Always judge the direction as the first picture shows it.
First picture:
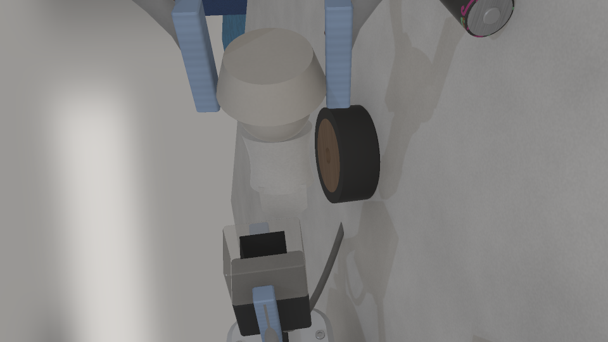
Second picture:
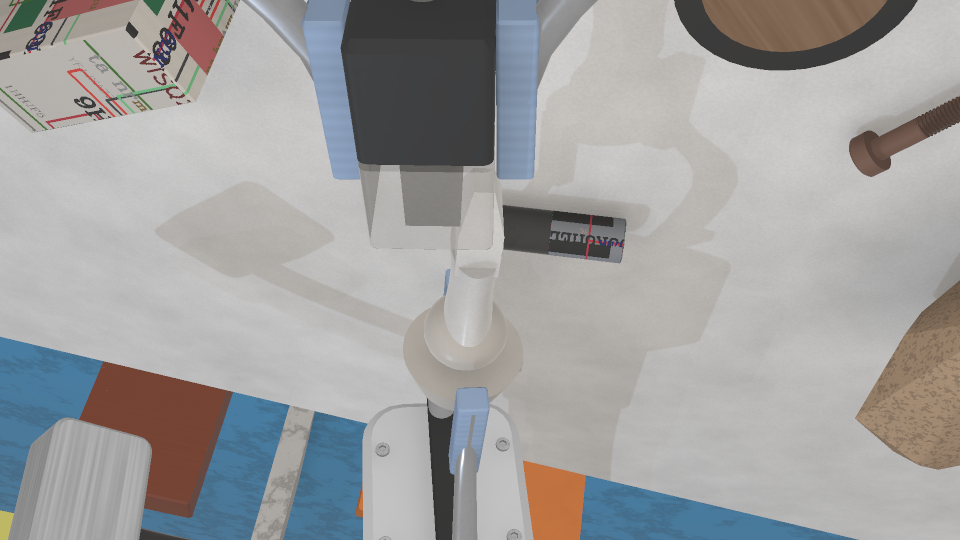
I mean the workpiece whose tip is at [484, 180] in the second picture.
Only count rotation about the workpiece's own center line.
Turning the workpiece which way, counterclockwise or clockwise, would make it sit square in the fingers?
Clockwise
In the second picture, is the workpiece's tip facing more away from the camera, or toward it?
Toward
